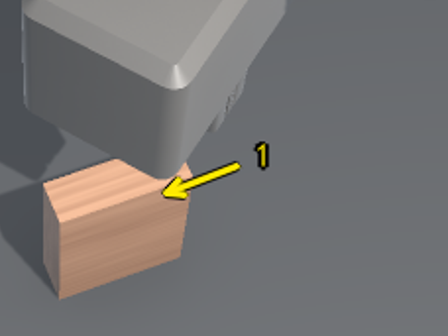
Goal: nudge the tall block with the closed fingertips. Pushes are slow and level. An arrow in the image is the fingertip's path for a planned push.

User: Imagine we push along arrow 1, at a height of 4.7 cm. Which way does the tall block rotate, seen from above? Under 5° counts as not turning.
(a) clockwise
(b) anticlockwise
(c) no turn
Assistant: c
